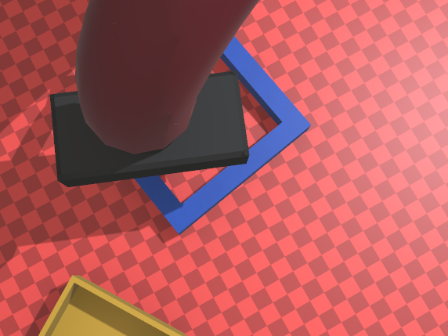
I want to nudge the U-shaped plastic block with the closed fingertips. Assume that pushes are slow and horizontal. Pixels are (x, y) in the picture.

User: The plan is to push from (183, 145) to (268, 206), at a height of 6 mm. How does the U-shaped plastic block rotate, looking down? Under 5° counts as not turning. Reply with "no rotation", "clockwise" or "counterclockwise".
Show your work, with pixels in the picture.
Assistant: In the picture, it goes mostly right.
The center of mass is at (216, 145).
The push's line passes below the center of mass.
Pushing right, below the center of mass, turns it counterclockwise.
Answer: counterclockwise
